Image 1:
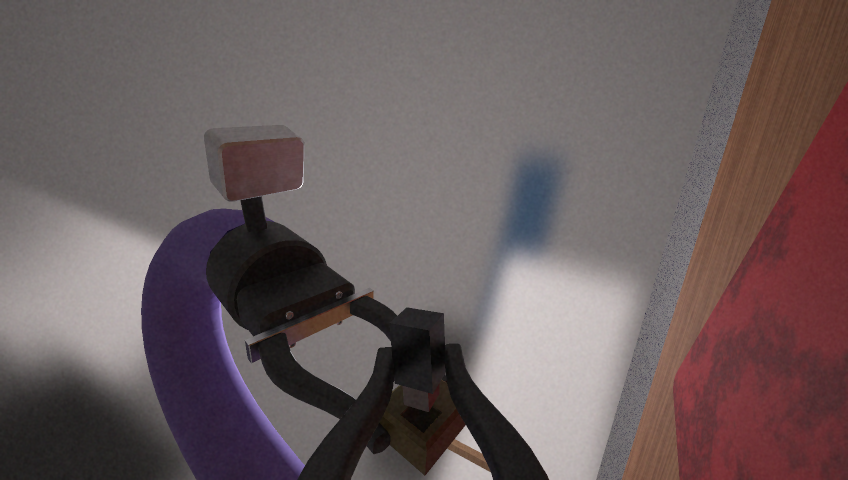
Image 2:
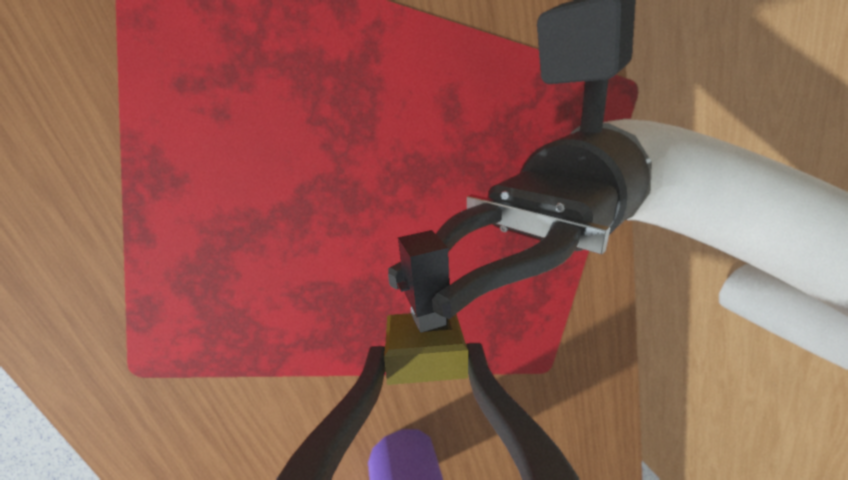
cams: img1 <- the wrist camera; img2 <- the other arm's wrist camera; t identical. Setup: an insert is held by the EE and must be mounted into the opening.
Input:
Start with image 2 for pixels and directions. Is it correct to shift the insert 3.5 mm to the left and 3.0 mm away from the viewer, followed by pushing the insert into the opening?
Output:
No. That move goes the wrong way. Swing the insert's tail end 9 degrees away from the viewer, pivoting on its tip. Roll it 15 degrees clockwise, as seen from its tail end. Move the insert 3.5 mm to the right and 3.0 mm away from the viewer. Then guide it straight in.

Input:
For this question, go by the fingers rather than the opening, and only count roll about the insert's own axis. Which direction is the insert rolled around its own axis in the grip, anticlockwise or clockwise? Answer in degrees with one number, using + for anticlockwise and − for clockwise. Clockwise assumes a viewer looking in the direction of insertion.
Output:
-26

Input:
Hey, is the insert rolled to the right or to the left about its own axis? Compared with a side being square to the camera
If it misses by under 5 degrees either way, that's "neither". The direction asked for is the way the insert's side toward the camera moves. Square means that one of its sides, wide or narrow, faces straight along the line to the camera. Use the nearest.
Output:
Right

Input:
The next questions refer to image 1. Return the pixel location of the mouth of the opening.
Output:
x=421, y=413

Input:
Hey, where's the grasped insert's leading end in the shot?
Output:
x=422, y=399

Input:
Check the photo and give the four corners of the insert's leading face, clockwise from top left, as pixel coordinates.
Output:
x=416, y=388, x=438, y=394, x=428, y=412, x=404, y=405

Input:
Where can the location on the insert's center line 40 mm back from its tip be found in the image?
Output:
x=417, y=318

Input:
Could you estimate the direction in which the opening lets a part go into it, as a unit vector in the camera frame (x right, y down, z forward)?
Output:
[-0.04, 0.93, 0.37]

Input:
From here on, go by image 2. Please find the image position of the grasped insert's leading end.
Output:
x=428, y=320

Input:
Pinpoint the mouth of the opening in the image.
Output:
x=436, y=322

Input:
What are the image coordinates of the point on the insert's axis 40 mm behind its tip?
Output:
x=421, y=242

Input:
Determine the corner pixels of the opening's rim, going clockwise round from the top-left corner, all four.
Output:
x=422, y=316, x=447, y=314, x=451, y=329, x=423, y=331

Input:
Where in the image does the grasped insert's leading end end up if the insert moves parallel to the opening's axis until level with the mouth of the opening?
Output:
x=428, y=326

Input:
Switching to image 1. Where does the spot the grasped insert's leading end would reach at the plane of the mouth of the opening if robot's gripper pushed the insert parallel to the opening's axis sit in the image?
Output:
x=421, y=404
